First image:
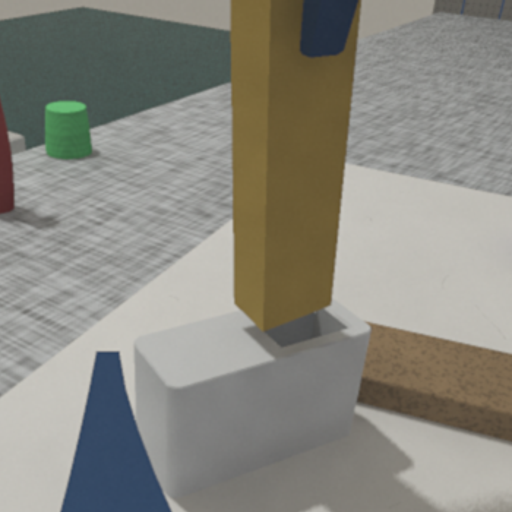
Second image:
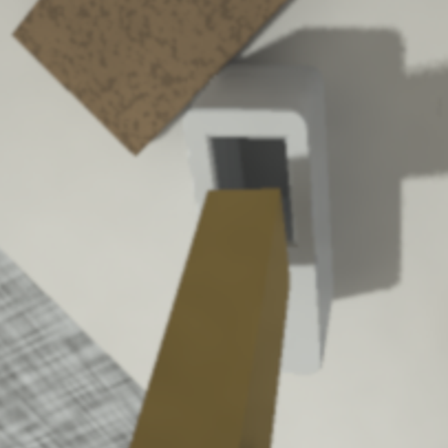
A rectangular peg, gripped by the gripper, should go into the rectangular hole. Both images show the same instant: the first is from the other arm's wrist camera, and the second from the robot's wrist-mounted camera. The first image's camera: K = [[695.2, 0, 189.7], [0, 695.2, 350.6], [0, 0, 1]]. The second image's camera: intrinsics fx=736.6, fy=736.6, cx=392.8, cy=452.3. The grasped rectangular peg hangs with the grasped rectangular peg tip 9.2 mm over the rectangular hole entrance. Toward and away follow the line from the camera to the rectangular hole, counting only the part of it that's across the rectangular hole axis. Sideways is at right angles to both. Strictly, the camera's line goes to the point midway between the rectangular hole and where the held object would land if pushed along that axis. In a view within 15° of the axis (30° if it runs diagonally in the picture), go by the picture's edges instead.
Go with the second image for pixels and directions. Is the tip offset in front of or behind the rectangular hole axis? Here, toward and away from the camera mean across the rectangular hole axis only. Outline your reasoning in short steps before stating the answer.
The second image: tip at (251, 238), rectangular hole at (253, 193)
The first image: tip at (282, 304), rectangular hole at (300, 321)
Let g be the gap along the axis, d the offset away from the second image's camera, and s the offset to the right in the second image
s ≈ 3.7 mm
In the second image it looks 10.7 mm out along the axis: 0.39 g + 0.92 d - 0.02 s = 10.7
In the first image it looks 5.1 mm out along the axis: 0.85 g - 0.11 d - 0.51 s = 5.1
Solving: g = 9.2 mm, d = 7.8 mm
Final answer: Behind

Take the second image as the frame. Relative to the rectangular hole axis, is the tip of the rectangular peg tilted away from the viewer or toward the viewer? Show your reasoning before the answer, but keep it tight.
Tip at (251, 238)
50 mm back along its center line: (228, 354)
If it were straight, that would be at (214, 334)
The difference has a component of 14.3 px away from the viewer
At about 3.81 px/mm, that's 14.3 / 3.81 = 3.8 mm
Its tail end leans asin(3.8 / 50) = 4° that way, so its tip points toward the viewer
Final answer: Toward

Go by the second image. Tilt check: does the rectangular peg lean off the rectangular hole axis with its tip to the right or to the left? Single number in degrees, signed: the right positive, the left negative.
-5
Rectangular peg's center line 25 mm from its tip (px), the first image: (284, 240)
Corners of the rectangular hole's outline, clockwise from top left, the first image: (251, 317), (316, 300), (349, 325), (282, 345)
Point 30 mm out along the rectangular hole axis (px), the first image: (310, 244)
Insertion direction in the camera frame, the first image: [-0.02, 0.82, 0.57]
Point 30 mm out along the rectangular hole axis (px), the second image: (233, 239)
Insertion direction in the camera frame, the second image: [0.01, -0.64, 0.77]
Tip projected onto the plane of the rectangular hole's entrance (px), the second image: (256, 224)
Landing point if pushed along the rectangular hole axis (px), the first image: (279, 327)

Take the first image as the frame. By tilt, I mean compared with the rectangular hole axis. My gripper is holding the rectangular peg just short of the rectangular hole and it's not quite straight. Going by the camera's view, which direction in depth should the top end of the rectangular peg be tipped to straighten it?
Away from the camera

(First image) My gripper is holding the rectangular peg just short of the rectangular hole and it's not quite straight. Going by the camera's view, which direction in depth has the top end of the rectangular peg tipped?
Toward the camera
